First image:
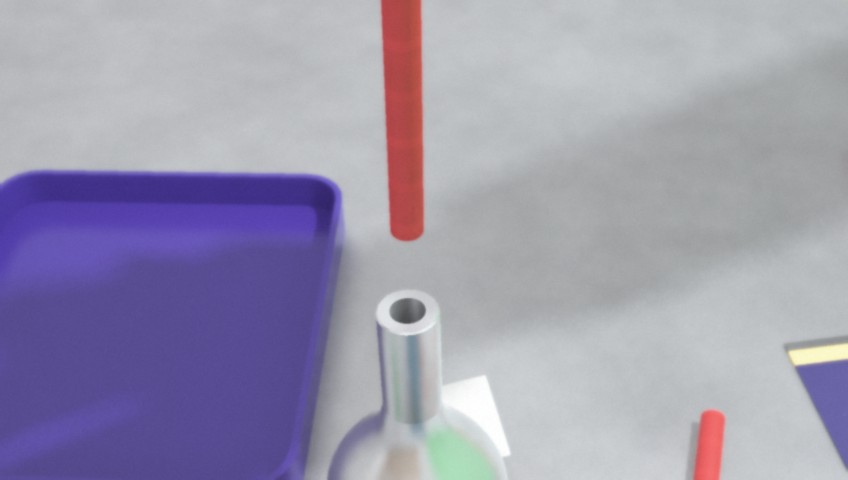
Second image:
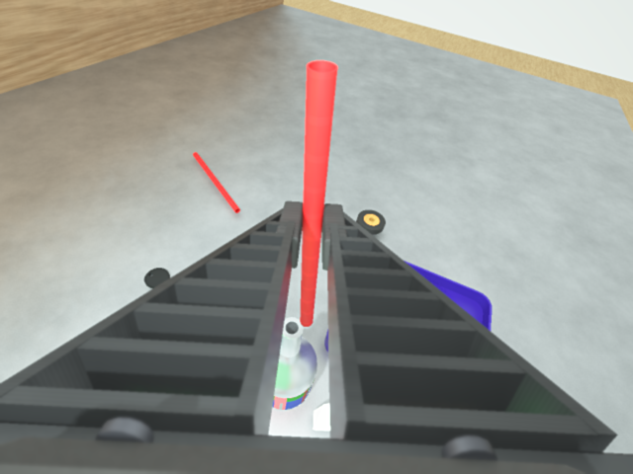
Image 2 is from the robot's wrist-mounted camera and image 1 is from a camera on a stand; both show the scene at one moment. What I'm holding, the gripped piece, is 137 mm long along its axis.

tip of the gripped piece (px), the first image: (407, 229)
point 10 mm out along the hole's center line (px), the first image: (405, 278)
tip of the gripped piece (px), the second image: (306, 320)

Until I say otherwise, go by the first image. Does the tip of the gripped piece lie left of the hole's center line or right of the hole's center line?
right

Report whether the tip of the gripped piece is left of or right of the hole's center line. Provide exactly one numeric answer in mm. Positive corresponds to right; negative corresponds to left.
0.8
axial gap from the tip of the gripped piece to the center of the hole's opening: 17.3 mm

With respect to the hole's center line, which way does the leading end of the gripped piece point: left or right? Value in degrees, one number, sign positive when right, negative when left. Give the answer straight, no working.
-1

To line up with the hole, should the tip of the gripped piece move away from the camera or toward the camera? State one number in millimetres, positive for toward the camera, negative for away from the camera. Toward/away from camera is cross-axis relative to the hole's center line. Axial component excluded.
8.2

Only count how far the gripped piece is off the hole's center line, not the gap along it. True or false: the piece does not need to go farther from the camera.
True
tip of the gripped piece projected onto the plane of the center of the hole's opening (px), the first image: (409, 285)
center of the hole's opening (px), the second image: (291, 327)

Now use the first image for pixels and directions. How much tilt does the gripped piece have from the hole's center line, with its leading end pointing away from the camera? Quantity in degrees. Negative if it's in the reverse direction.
4

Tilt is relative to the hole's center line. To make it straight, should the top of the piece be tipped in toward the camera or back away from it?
It should be tipped 4 degrees back away from the camera.
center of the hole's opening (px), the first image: (407, 310)
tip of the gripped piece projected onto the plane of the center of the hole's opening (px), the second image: (303, 333)
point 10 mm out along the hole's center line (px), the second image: (292, 320)

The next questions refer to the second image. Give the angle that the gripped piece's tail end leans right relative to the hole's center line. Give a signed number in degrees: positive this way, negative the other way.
-4

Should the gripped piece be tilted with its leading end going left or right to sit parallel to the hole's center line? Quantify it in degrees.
4° left
